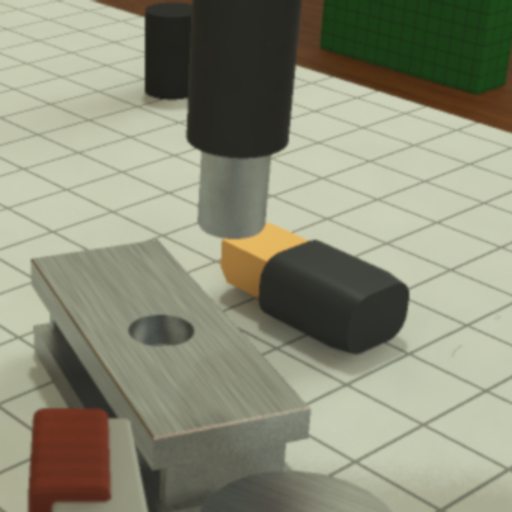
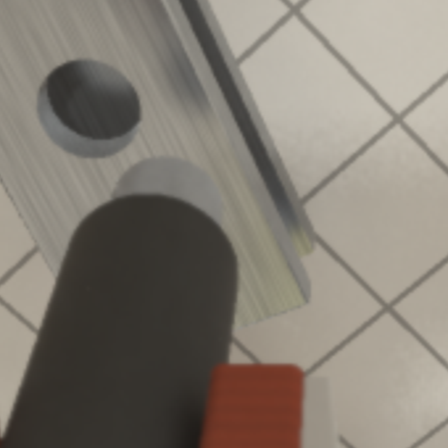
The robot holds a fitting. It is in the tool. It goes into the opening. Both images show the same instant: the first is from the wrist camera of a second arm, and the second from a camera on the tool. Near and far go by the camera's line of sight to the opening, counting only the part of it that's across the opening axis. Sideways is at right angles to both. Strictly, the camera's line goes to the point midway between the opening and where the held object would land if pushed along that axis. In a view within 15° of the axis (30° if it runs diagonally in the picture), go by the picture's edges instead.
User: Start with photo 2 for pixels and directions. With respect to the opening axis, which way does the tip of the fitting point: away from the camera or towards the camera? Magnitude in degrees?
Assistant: 1° towards
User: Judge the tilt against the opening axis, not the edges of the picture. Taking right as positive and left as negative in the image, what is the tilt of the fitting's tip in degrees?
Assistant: -2°
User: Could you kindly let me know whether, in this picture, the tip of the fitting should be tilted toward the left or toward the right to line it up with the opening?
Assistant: The tip should be tilted toward the right.
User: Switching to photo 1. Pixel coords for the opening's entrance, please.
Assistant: [161, 330]
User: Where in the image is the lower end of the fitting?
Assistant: [231, 225]
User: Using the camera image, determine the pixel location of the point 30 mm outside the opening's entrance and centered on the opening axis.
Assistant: [163, 192]
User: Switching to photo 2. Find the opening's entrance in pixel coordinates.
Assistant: [89, 109]
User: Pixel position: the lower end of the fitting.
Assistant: [168, 205]
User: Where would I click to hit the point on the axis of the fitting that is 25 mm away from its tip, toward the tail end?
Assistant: [144, 305]
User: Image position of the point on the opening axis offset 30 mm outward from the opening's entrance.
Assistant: [47, 199]
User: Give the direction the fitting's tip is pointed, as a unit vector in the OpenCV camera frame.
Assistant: [-0.02, -0.52, 0.85]
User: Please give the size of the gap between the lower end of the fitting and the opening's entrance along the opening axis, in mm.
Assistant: 24.8
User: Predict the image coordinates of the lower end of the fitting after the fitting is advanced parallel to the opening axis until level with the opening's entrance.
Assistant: [189, 131]
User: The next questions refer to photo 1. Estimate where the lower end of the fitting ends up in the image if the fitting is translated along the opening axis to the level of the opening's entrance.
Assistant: [225, 338]
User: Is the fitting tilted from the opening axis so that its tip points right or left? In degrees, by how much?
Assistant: 1° left
